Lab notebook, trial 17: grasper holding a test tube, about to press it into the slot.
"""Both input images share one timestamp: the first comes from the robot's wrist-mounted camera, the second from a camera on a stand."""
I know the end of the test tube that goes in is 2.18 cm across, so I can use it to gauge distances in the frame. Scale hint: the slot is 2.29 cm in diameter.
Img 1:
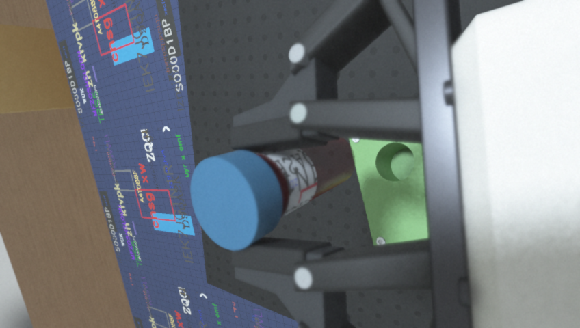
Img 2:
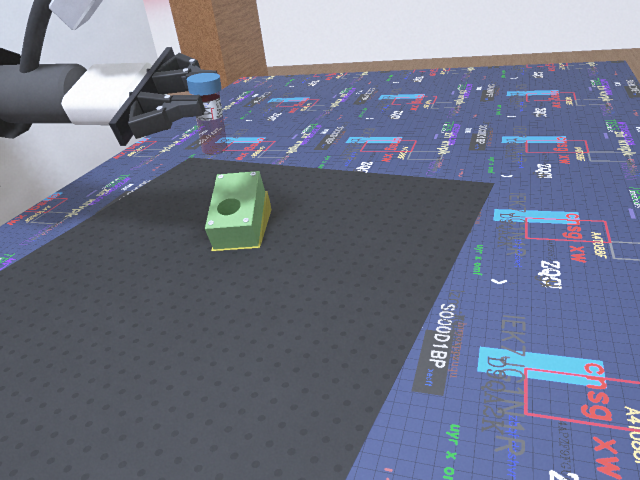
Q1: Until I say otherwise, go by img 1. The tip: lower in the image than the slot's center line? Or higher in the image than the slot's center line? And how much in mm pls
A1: Lower, 3.5 mm
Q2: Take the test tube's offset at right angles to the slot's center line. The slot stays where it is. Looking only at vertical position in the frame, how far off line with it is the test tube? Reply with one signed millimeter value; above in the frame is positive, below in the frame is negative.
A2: -3.5 mm
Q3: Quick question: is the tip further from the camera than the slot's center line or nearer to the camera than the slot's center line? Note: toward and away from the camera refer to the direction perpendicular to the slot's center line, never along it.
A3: Further
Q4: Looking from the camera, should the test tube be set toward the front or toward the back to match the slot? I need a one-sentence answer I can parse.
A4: It should be set toward the front.
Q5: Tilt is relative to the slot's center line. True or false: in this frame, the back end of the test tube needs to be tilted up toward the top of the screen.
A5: True
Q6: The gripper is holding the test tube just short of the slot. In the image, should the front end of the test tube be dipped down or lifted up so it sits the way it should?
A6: down
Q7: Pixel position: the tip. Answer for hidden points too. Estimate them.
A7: (332,158)
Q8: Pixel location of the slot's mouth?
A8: (394,161)
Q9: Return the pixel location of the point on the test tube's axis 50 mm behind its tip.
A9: (251,191)
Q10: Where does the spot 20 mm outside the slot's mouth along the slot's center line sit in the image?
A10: (381,159)
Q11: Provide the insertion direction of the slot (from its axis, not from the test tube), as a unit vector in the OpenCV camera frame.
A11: [0.60, 0.06, 0.80]
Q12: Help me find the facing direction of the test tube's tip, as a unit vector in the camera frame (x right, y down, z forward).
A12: [0.59, -0.21, 0.78]
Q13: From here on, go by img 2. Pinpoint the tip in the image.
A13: (214,150)
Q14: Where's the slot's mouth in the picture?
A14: (228,206)
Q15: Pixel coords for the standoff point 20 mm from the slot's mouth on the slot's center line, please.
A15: (223,191)
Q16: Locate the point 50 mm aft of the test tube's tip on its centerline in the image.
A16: (205,92)
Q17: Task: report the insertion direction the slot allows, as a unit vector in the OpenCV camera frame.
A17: [0.13, 0.67, 0.74]
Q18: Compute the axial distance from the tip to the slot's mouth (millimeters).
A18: 66.1 mm
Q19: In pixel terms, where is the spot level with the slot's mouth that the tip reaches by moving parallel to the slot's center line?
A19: (233,205)
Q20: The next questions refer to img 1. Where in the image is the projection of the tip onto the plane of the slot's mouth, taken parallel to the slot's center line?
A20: (387,166)
